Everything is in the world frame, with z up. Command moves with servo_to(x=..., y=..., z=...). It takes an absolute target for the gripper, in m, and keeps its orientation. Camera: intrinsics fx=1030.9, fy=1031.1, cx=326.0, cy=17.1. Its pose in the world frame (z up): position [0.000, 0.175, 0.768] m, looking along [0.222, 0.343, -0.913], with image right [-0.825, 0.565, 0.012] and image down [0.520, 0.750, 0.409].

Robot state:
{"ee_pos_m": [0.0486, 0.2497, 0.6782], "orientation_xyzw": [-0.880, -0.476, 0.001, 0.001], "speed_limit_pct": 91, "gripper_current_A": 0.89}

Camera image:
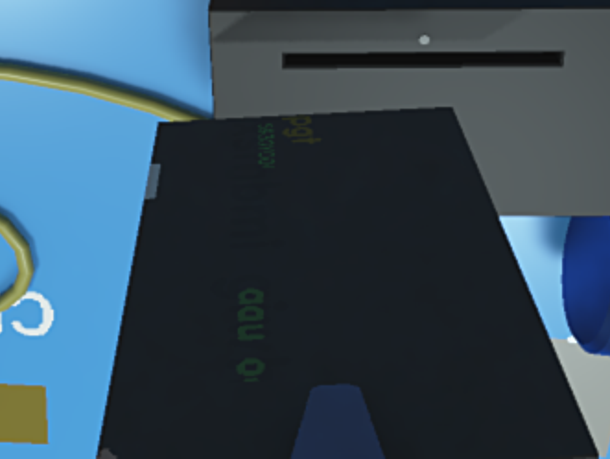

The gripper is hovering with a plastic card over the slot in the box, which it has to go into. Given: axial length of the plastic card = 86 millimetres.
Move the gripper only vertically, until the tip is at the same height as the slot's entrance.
servo_to(x=0.0486, y=0.2497, z=0.6579)
